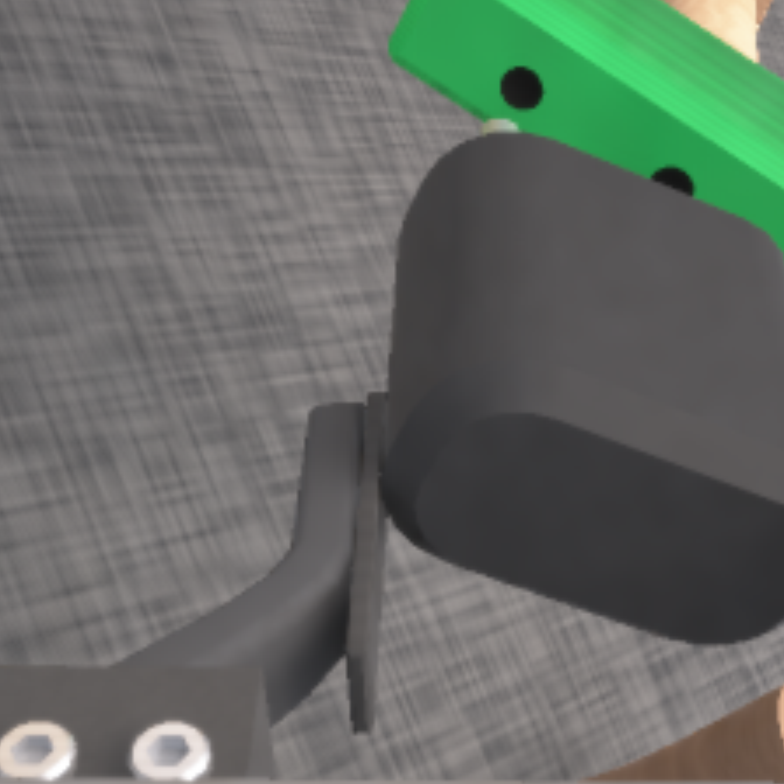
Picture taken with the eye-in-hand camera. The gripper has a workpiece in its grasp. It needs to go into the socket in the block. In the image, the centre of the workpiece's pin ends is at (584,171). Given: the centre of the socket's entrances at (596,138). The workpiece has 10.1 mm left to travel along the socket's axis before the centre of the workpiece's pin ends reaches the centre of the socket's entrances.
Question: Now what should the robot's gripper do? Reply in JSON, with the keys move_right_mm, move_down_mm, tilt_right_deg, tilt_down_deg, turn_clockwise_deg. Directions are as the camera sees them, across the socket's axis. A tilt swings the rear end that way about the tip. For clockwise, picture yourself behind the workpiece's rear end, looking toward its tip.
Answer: {"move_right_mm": -1.5, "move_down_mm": 0.5, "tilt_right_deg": -19, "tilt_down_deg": -6, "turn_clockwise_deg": 2}
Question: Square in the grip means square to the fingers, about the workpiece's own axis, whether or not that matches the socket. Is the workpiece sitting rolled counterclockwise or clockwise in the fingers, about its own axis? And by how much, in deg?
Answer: clockwise, 26°
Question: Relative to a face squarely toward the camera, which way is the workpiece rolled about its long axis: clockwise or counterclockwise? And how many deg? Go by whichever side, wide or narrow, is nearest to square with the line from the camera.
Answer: clockwise, 33°
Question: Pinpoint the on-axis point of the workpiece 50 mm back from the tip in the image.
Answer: (617,496)
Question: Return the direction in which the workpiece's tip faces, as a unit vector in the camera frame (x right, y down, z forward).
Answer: [0.04, -0.61, 0.79]
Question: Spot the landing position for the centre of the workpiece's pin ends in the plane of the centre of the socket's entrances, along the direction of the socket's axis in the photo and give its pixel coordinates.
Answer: (610,135)
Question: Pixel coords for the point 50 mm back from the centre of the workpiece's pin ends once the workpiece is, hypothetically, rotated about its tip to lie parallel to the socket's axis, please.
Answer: (407,414)
